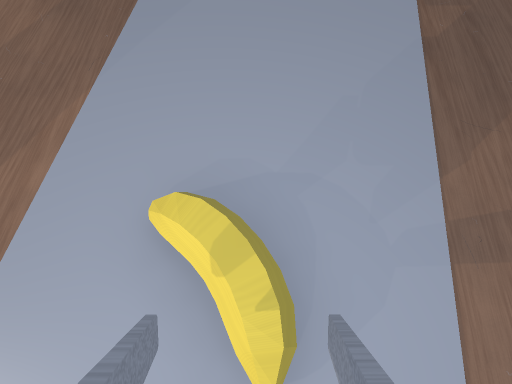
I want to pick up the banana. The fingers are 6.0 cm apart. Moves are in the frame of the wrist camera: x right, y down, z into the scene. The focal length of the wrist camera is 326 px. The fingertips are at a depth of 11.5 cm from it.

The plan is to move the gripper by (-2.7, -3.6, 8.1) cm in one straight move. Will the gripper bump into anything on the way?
Yes

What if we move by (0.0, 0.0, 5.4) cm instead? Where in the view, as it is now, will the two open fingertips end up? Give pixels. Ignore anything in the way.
(189, 286) and (304, 286)

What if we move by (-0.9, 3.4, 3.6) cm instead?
(162, 370) and (292, 370)

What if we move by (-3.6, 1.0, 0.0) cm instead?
(55, 357) and (225, 357)

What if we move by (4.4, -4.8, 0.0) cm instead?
(281, 193) and (451, 193)

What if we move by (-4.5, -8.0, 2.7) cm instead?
(73, 120) and (211, 120)

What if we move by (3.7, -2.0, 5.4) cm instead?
(261, 247) and (377, 247)
